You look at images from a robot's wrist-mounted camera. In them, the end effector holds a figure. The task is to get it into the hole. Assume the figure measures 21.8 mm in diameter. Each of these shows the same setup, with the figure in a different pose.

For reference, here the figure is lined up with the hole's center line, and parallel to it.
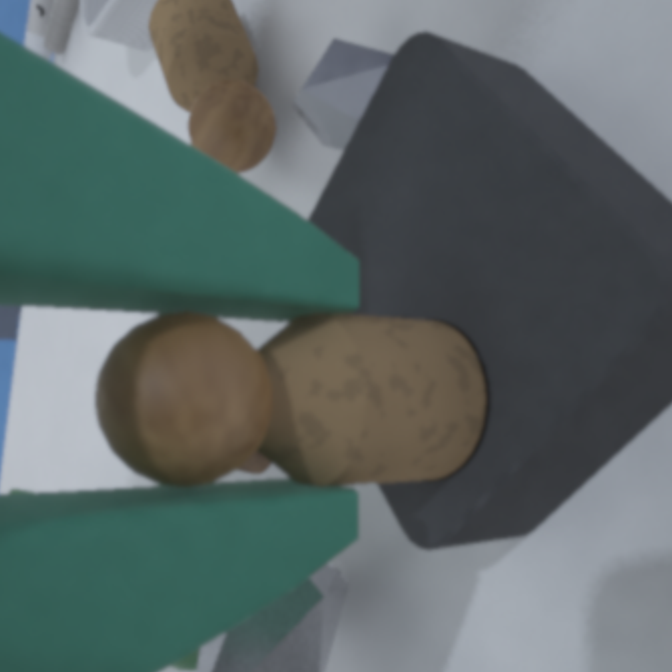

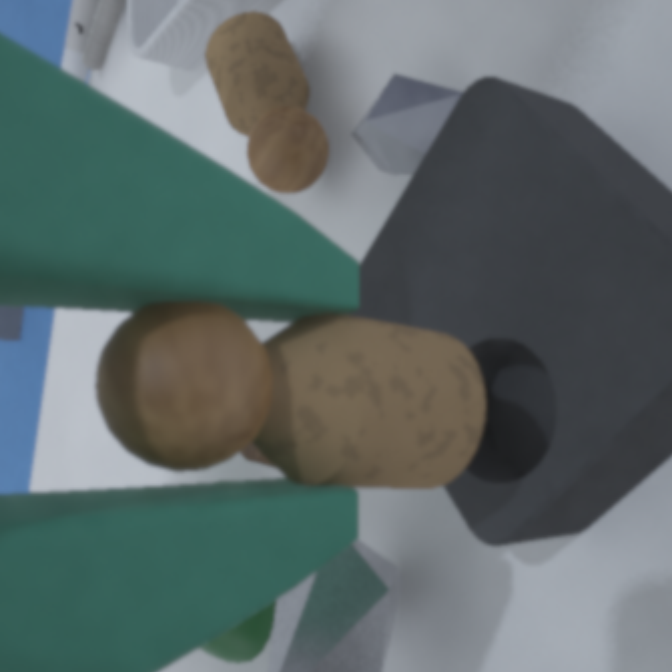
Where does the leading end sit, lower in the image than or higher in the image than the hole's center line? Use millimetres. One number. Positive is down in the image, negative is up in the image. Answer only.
-0.1
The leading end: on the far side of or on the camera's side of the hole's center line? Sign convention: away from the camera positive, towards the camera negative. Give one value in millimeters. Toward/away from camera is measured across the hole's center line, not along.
-2.4
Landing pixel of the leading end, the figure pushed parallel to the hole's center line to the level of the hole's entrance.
[507, 410]

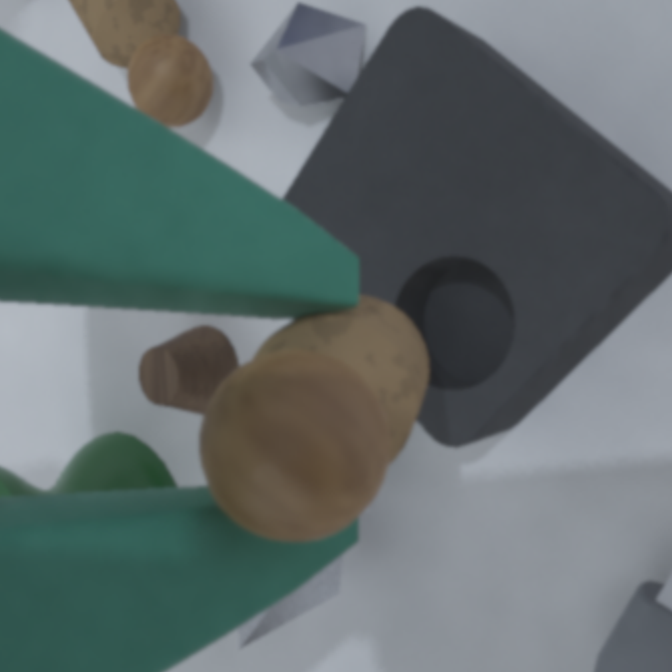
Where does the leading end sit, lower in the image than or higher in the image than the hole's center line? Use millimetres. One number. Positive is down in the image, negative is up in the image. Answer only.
+5.2
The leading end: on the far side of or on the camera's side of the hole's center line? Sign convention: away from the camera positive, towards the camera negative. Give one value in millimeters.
+4.7
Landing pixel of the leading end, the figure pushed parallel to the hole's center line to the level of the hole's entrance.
[428, 357]

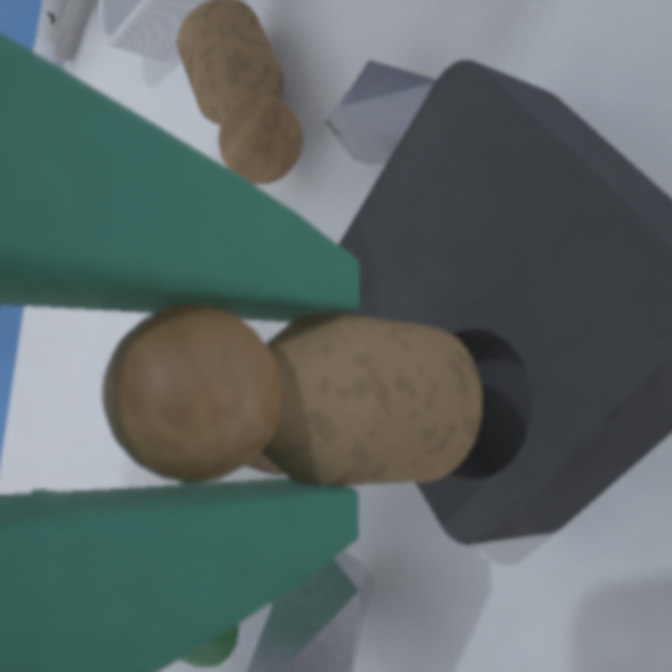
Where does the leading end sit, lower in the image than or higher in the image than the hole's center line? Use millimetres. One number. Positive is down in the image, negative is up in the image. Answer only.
+0.1
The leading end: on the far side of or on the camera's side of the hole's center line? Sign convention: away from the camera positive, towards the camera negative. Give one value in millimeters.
0.0
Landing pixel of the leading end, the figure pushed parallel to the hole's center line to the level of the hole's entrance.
[468, 404]

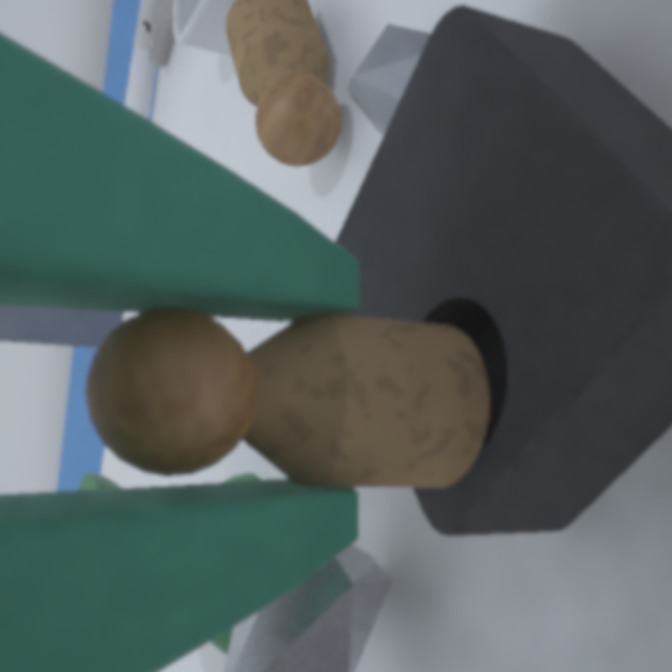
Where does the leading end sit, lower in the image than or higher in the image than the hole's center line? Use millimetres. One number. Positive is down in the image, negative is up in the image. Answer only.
+3.6
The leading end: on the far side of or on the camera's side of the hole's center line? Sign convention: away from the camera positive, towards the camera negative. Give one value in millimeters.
+1.0
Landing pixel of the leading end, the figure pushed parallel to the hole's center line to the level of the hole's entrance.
[444, 406]

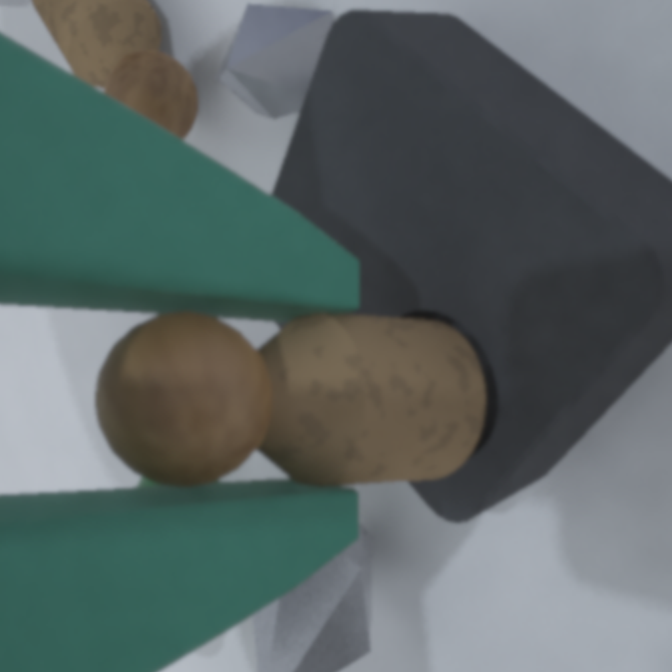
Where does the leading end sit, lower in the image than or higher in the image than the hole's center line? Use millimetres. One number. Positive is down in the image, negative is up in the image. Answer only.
+1.4
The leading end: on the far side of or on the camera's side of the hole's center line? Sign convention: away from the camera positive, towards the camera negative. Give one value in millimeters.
-1.1
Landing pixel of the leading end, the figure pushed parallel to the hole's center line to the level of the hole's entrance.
[441, 394]

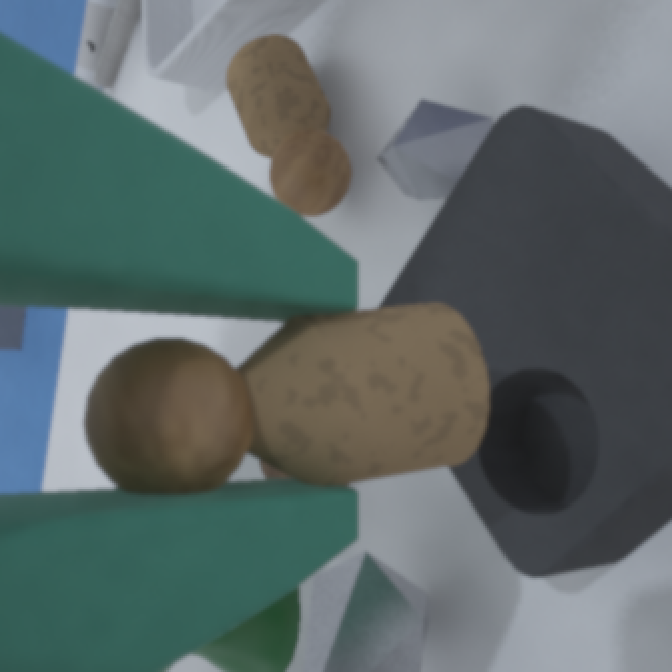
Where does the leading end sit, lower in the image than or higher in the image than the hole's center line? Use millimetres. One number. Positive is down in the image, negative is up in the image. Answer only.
-8.2
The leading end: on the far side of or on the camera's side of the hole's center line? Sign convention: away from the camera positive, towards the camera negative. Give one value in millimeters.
-2.7
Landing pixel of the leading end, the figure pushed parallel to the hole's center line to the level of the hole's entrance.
[547, 386]

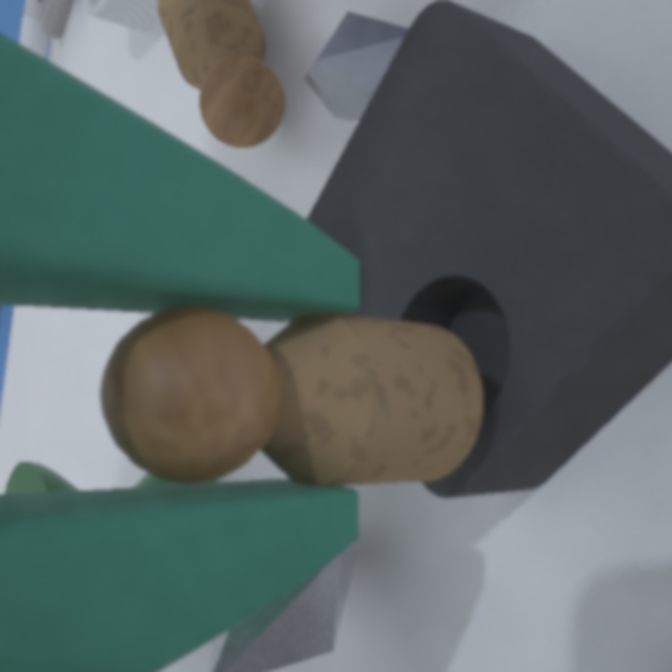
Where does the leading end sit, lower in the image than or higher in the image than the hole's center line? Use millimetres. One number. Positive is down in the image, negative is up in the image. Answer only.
+7.1
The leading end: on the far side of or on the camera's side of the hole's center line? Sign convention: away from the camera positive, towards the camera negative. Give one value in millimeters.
-0.5
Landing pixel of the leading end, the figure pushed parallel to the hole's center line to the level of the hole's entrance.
[447, 403]
